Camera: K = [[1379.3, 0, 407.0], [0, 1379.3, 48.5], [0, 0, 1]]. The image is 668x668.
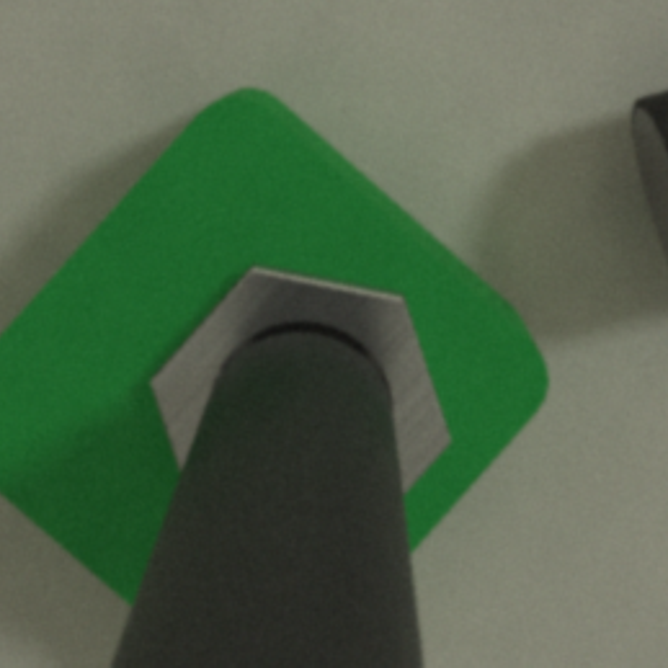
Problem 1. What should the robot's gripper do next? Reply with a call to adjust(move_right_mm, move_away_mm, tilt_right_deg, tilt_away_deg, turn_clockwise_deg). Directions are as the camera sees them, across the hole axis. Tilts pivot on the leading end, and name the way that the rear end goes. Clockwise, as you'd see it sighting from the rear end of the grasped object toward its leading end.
adjust(0.0, 0.0, 0, 0, 0)
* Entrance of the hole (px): (300, 413)
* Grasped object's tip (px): (298, 427)
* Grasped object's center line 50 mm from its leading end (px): (282, 575)
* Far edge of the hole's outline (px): (288, 505)
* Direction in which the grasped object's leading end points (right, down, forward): [-0.04, -0.02, 1.00]
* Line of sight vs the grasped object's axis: 17°
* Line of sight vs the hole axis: 16°
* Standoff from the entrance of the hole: 6.5 mm
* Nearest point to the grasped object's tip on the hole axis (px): (299, 427)
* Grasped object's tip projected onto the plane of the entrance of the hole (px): (300, 413)
